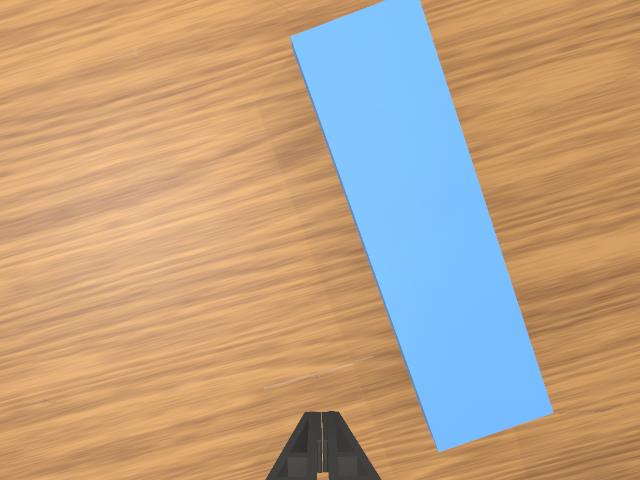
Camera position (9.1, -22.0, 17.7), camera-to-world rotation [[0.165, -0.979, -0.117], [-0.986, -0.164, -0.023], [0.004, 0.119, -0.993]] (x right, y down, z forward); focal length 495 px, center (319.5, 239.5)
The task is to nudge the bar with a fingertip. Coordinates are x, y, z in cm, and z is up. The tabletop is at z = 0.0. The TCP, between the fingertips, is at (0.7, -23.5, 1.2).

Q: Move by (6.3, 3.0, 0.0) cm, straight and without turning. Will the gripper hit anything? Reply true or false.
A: false

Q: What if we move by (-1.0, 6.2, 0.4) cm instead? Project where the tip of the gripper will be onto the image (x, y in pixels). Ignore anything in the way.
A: (138, 432)

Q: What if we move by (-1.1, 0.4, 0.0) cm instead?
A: (304, 453)

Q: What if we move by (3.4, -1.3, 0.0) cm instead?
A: (375, 337)

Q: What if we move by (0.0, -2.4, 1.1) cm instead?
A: (395, 454)
